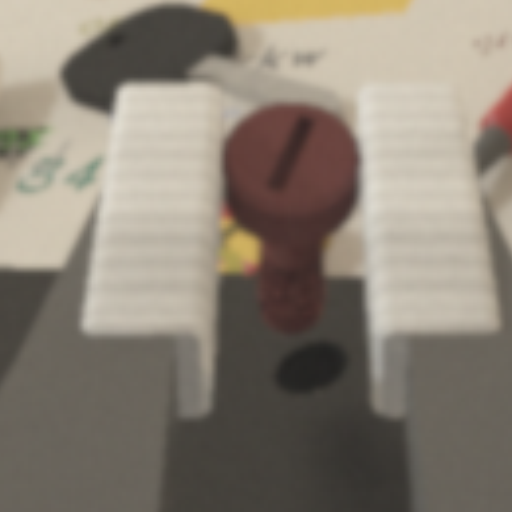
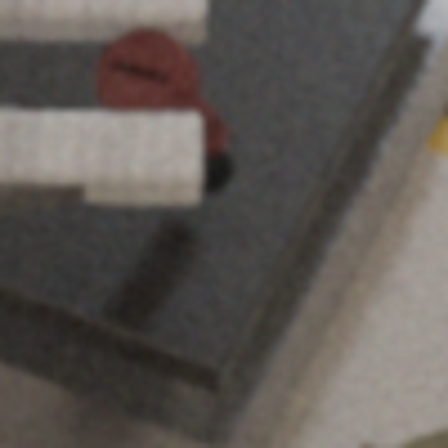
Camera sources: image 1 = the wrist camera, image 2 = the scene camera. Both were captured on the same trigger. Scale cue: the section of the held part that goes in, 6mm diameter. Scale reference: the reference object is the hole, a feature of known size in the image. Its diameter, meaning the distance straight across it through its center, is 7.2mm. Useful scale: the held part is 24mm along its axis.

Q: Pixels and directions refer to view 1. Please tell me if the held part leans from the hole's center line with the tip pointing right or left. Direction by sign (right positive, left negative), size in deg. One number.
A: -11
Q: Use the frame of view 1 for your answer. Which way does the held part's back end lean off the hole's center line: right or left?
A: Right
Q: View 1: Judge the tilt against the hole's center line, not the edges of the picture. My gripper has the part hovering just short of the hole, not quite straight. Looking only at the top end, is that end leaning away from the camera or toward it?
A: Toward the camera.
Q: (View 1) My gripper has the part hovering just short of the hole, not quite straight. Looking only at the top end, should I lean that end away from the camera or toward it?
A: Away from the camera.
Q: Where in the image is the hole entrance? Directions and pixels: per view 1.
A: [311, 367]
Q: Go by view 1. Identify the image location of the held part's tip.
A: [291, 307]
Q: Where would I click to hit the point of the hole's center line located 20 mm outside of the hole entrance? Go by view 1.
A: [245, 198]
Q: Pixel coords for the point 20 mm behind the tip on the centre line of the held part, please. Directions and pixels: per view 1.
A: [291, 180]
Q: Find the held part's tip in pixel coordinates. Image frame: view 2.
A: [206, 137]
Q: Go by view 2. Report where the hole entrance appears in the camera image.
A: [205, 170]
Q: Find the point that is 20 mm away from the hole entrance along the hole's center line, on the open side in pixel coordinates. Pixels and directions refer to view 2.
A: [210, 71]
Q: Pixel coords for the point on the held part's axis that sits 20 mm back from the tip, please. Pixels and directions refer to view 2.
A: [150, 82]
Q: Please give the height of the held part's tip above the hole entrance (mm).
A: 7 mm
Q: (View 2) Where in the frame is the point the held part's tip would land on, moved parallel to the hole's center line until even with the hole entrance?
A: [204, 172]
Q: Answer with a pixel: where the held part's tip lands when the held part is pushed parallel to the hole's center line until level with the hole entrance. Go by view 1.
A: [314, 367]
